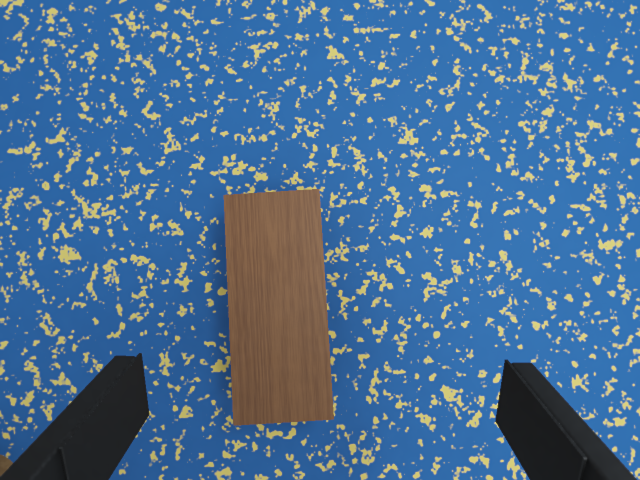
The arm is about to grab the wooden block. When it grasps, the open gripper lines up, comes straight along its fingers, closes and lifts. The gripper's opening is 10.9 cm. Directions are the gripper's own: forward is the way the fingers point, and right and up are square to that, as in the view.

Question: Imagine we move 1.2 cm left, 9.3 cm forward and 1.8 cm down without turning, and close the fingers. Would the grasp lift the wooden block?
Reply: Yes.

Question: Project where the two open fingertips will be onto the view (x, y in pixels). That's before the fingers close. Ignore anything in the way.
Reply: [202, 308] and [399, 311]

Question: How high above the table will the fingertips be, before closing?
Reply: 2.0 cm

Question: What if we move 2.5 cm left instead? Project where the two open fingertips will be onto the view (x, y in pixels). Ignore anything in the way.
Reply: [66, 383] and [418, 389]

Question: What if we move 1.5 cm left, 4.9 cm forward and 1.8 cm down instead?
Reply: [166, 350] and [411, 354]
